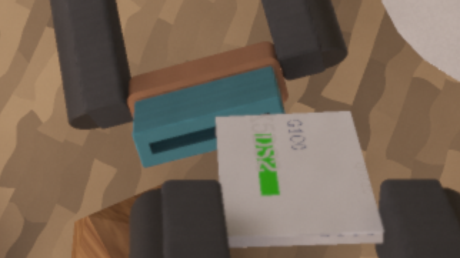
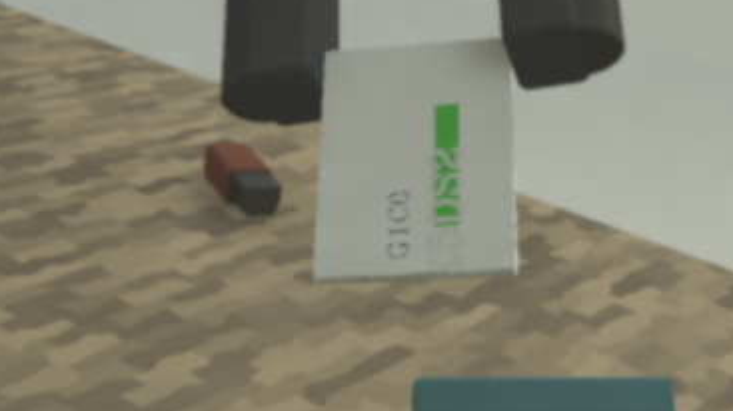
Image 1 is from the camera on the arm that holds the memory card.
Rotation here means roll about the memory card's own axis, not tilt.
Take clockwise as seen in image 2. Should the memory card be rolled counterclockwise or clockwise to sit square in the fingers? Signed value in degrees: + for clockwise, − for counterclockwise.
-4
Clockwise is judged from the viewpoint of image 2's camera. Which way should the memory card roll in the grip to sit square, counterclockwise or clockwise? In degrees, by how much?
Counterclockwise, 4 degrees
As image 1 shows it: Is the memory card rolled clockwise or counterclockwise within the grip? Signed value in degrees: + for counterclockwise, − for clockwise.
4
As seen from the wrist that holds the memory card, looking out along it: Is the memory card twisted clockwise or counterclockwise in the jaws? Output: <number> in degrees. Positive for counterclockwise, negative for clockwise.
4
